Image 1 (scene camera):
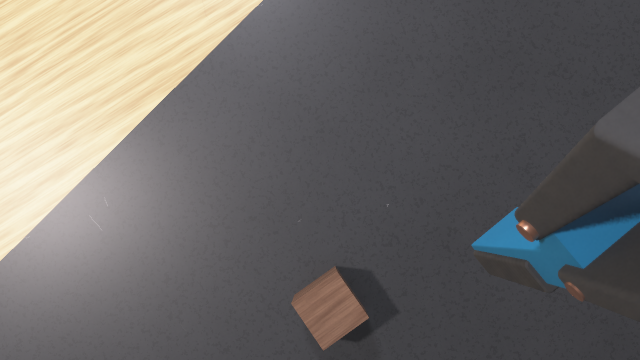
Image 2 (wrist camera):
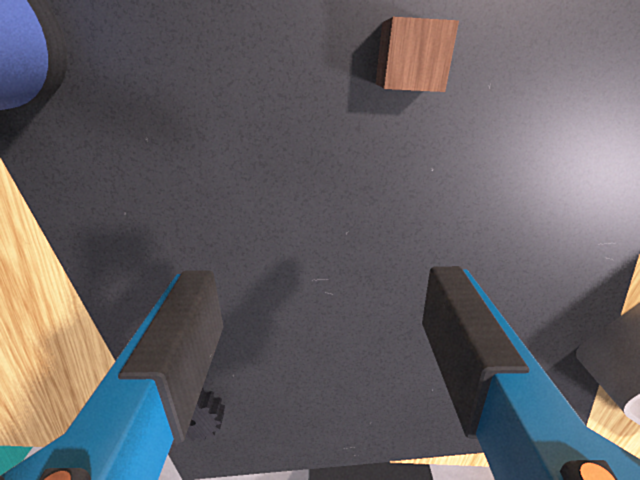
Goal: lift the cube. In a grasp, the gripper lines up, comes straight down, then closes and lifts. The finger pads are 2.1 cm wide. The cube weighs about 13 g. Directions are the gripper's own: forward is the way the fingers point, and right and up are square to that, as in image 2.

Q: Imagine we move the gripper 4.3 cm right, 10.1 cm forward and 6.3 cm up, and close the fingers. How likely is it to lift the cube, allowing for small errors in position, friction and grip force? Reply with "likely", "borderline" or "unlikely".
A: likely
